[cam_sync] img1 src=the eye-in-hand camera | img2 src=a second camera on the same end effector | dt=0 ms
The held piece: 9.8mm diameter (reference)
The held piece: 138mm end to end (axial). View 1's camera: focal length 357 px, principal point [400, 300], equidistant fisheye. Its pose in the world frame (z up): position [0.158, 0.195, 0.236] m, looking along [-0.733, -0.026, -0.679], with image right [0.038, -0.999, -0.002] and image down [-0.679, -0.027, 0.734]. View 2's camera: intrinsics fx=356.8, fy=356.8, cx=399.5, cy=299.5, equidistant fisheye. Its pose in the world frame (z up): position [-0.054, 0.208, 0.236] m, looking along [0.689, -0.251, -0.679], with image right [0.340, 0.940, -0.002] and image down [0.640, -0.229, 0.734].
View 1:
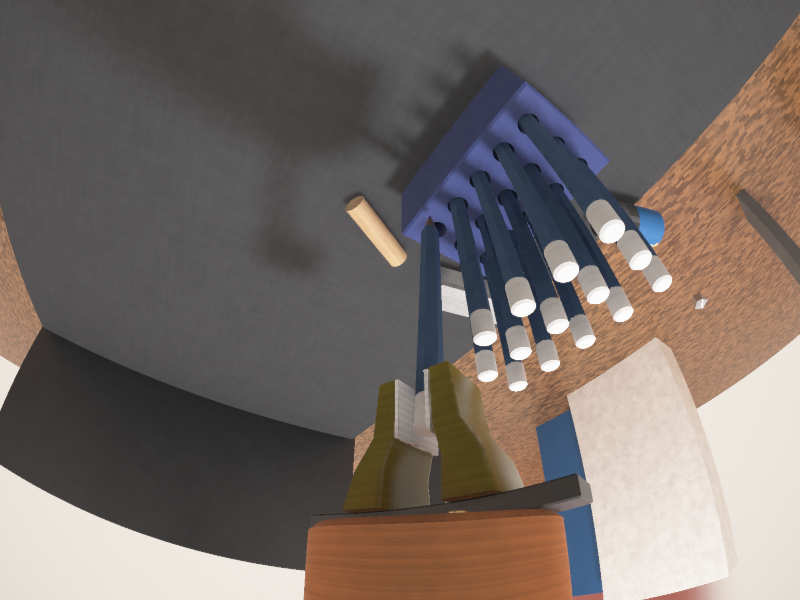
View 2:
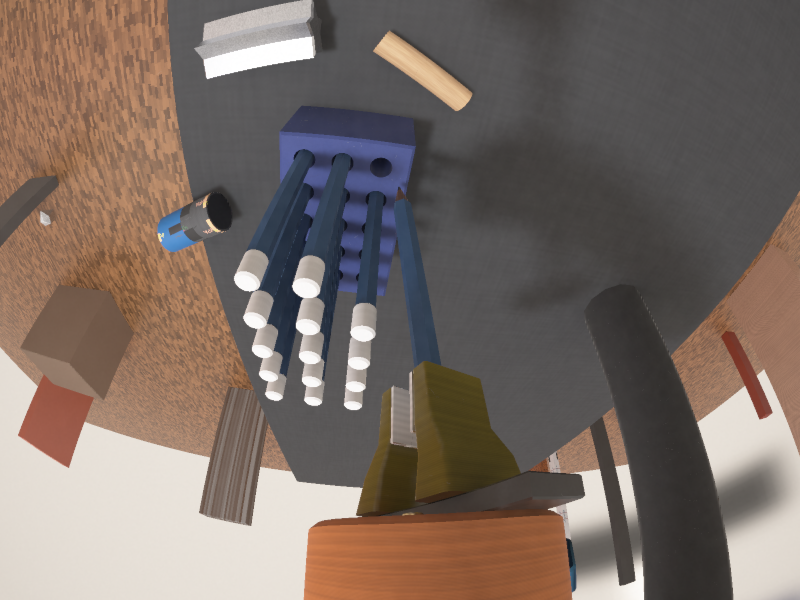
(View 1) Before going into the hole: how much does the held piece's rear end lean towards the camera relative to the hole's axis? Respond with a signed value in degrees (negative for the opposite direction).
6
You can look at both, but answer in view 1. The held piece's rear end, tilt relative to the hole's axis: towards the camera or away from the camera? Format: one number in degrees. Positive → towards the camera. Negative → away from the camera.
6
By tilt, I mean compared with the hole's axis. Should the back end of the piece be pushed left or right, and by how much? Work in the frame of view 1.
Right, 3°
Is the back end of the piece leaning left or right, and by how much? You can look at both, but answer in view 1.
Left, 3°
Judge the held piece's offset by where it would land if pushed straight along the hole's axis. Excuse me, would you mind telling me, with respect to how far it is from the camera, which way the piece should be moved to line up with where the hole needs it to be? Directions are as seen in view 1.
Farther from the camera
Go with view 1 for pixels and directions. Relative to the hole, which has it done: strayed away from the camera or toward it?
toward
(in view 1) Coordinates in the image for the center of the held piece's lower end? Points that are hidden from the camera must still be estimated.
[429, 216]
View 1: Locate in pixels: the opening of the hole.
[436, 230]
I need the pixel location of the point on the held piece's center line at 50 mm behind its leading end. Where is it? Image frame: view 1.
[430, 265]
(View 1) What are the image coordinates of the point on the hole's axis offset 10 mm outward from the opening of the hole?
[438, 239]
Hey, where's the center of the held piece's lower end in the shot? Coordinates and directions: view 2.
[399, 187]
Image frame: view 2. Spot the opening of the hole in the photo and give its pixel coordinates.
[381, 167]
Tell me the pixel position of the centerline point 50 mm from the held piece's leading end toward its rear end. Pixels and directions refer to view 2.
[408, 246]
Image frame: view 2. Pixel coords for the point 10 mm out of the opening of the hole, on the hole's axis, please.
[380, 175]
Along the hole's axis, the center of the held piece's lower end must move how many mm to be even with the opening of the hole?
5 mm
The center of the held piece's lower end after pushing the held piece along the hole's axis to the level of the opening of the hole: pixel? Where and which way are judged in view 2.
[399, 183]
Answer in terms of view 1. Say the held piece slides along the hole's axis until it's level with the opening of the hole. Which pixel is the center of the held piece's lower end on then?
[429, 212]
